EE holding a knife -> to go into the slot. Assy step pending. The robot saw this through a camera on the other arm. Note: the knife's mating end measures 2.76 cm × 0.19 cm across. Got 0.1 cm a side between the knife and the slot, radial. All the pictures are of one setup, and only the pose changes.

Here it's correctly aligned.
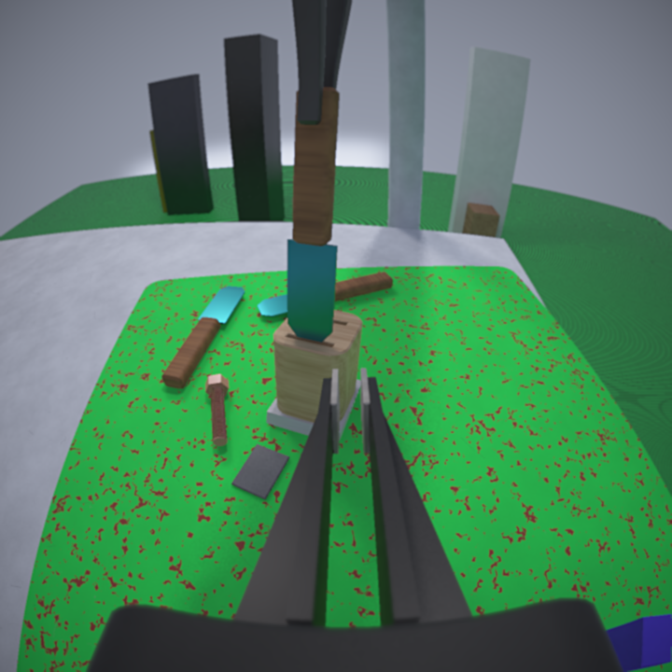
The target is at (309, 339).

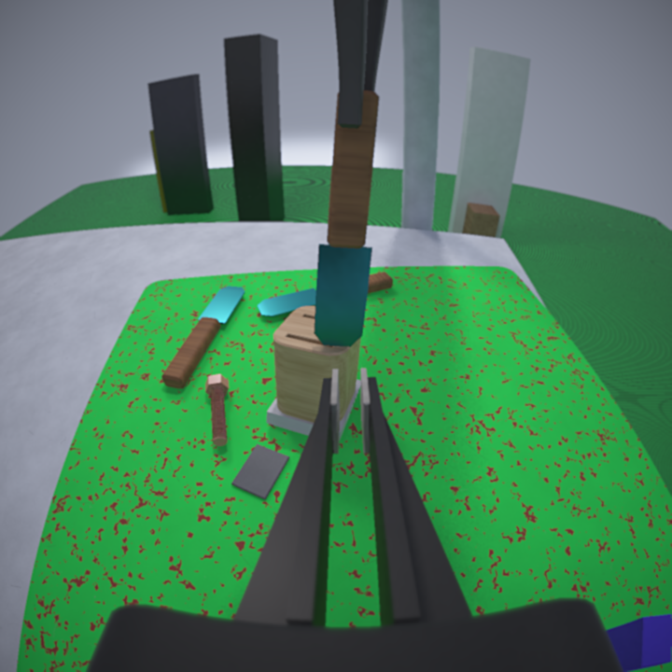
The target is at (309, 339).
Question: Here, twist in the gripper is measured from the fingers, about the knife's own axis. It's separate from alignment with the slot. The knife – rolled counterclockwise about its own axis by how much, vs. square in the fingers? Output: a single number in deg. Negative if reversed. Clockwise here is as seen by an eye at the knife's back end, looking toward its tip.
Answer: 19
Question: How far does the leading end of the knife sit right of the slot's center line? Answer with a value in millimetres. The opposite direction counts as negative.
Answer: 16
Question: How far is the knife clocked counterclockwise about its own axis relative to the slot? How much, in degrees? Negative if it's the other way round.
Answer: 19
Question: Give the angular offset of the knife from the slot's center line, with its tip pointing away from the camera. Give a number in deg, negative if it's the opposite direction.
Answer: -3
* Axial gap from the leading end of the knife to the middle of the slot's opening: 0 mm

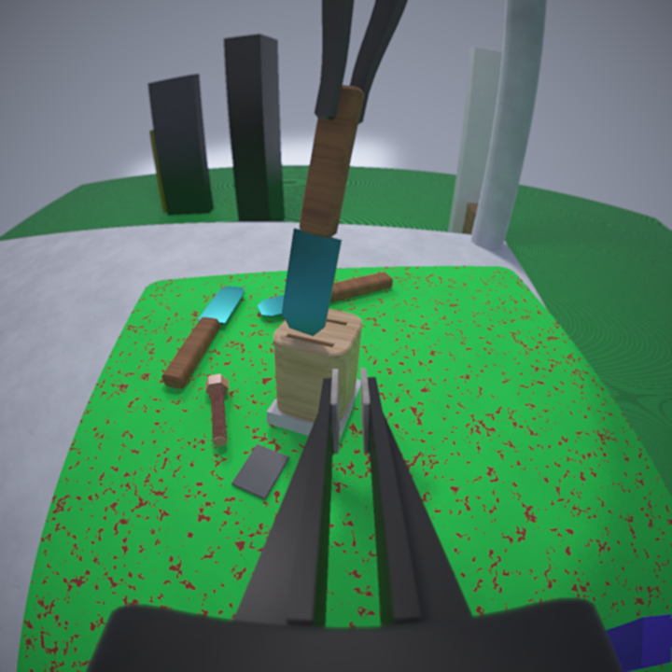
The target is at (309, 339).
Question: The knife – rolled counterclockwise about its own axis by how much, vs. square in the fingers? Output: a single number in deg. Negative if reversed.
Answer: 18
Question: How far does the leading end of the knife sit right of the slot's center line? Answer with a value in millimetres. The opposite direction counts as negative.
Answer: -5
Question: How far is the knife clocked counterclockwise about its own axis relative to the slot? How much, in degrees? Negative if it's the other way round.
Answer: -4
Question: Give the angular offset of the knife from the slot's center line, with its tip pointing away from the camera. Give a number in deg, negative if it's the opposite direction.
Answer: -3
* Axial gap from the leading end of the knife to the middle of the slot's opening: 4 mm

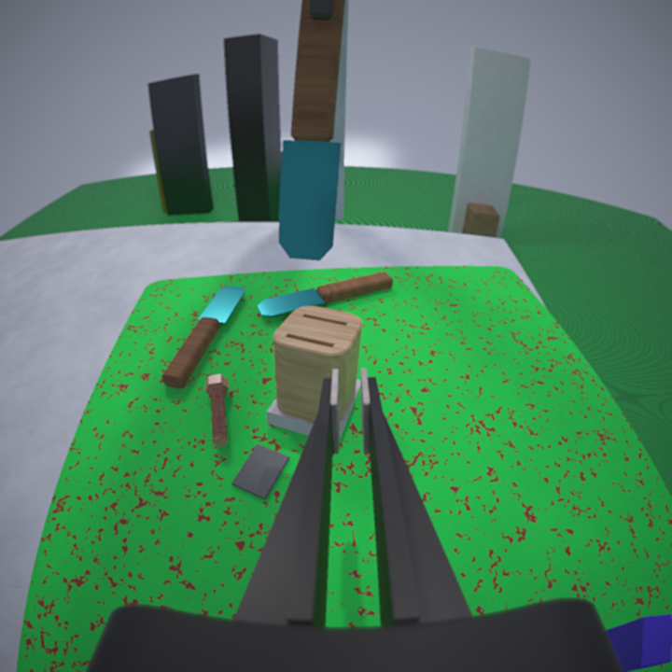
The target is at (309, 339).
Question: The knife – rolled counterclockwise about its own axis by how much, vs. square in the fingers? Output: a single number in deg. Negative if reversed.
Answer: -6
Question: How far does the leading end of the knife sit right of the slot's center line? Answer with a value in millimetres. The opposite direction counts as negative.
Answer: -3
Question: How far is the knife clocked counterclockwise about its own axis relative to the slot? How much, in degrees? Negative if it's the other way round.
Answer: 12
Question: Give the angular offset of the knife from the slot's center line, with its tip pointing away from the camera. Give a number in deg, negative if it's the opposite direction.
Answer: -4
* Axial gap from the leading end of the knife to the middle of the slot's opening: 53 mm

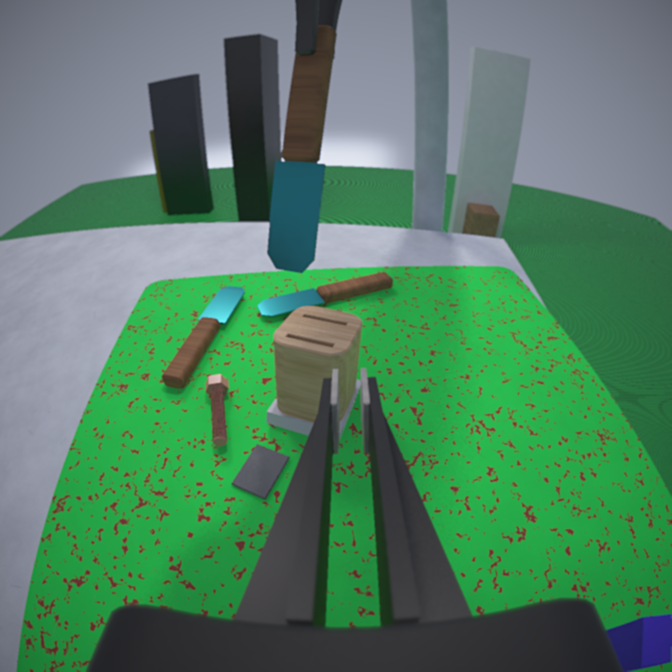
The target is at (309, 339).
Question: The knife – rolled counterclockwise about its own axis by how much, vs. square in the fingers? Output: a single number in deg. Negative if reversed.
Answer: 7
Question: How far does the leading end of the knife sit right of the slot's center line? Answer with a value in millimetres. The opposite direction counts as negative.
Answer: -12
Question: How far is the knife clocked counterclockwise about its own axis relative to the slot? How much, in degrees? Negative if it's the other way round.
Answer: 0
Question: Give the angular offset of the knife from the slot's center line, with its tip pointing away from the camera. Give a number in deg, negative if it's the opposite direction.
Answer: -10
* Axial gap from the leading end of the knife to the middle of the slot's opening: 42 mm

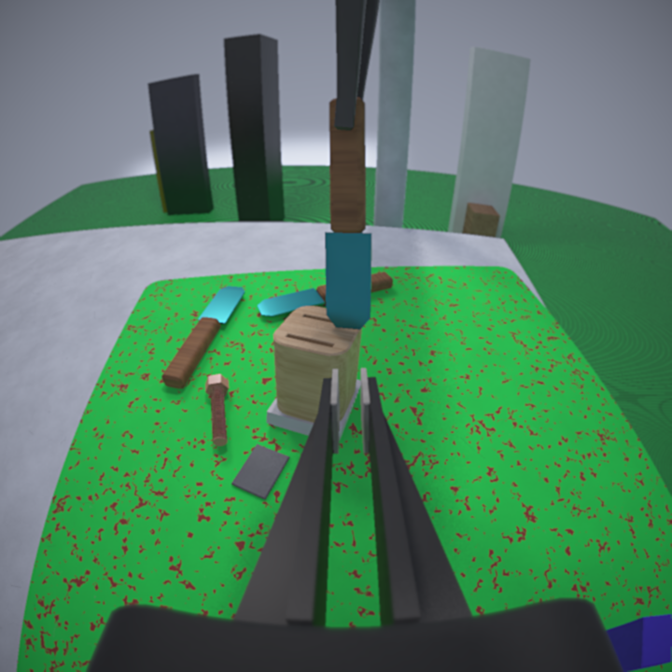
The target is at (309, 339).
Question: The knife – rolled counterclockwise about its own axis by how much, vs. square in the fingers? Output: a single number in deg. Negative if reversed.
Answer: -2
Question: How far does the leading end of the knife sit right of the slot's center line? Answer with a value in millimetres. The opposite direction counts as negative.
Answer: 23
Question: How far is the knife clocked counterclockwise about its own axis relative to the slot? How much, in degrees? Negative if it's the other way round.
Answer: 2
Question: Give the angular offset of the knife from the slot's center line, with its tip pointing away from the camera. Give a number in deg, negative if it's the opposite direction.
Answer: -10
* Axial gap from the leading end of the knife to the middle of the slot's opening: 1 mm

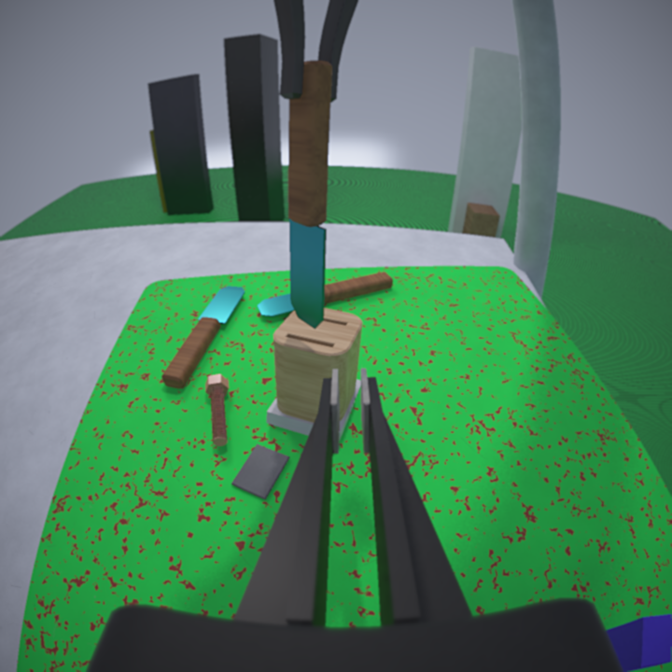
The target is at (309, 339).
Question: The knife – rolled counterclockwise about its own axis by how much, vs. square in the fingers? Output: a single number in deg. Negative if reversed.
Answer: 0
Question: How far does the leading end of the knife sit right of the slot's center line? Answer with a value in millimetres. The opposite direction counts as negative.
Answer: -2
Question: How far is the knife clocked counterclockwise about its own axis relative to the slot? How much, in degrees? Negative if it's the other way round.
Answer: -30
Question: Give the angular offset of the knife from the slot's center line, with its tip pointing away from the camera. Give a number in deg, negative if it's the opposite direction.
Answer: 3
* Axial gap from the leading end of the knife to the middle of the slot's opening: 12 mm

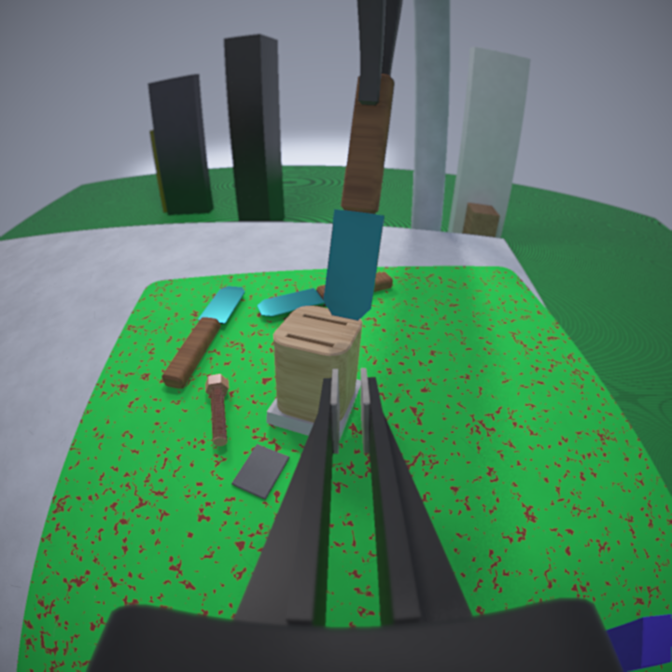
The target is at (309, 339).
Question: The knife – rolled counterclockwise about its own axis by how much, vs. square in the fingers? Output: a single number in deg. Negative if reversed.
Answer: 0
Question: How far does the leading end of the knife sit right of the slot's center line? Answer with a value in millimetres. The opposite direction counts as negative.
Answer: 20
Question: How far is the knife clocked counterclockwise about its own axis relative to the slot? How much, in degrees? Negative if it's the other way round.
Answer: -2
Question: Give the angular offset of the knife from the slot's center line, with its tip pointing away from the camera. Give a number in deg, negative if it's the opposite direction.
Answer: -14
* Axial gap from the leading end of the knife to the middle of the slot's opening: 17 mm
